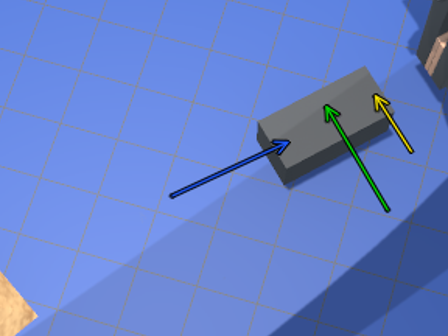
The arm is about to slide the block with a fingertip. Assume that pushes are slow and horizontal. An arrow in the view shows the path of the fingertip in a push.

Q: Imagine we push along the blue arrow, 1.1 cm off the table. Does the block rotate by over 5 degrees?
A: No
